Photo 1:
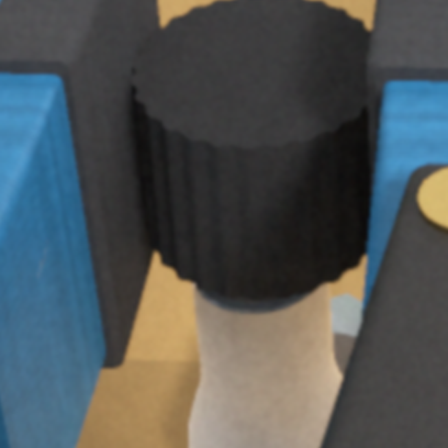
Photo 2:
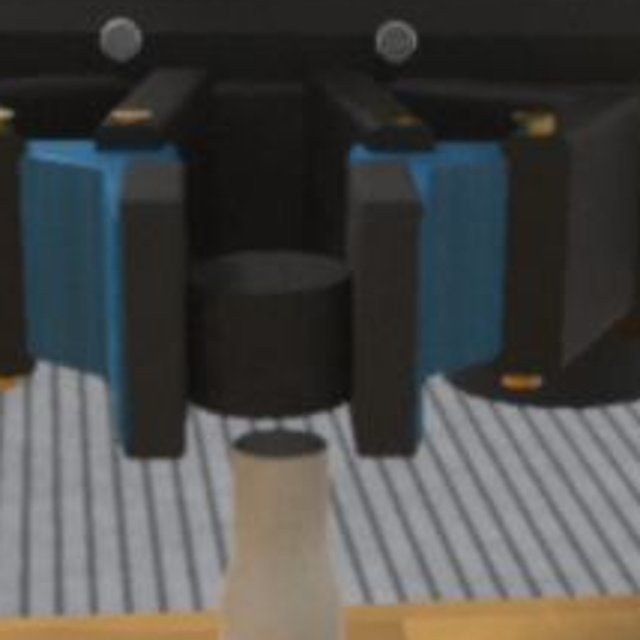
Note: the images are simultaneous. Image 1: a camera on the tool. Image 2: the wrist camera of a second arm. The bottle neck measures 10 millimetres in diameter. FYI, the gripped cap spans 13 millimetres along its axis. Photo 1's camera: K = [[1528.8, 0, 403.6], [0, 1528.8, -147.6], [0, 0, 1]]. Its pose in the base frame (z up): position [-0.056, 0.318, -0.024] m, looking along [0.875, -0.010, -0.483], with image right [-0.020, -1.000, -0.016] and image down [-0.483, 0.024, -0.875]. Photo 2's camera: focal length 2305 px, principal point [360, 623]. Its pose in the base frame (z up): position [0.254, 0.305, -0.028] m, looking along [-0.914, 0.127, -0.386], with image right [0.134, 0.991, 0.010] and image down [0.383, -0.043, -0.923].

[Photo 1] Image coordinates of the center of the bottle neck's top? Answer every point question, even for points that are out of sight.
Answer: [259, 261]

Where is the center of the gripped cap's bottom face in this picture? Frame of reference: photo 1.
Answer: [267, 211]

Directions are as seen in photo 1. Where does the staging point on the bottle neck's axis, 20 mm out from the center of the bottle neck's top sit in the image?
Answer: [240, 36]

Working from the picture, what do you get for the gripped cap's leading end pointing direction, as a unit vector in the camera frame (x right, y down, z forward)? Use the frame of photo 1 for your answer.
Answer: [-0.01, 0.87, 0.48]

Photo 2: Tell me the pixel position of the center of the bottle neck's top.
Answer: [280, 443]

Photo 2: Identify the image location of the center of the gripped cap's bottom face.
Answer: [271, 395]

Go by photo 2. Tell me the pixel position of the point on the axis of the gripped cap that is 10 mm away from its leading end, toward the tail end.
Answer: [268, 299]

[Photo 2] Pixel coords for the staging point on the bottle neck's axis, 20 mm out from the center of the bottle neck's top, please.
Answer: [279, 252]

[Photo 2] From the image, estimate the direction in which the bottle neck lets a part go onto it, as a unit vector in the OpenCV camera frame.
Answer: [-0.01, 0.92, 0.39]

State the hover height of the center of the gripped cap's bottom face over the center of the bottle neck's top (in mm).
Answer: 5

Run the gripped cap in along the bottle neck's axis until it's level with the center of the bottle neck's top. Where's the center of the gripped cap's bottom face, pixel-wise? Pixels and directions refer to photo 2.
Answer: [271, 442]

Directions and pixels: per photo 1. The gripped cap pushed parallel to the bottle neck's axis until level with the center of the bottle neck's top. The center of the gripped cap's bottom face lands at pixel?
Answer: [271, 264]

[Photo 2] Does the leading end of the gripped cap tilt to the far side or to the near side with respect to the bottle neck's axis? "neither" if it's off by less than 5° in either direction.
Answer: neither
